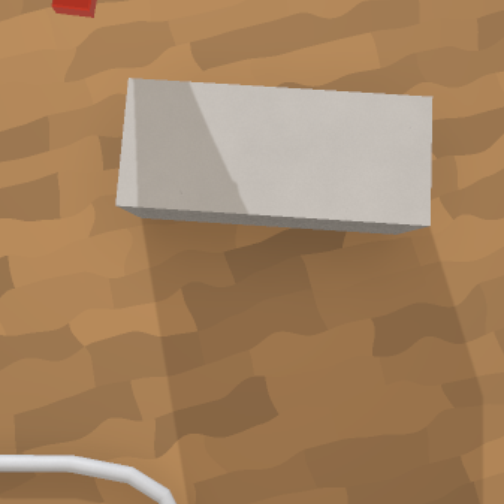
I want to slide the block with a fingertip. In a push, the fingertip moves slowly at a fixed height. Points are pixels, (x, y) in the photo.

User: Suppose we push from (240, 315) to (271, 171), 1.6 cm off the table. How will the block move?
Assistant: It slides along with almost no turn.
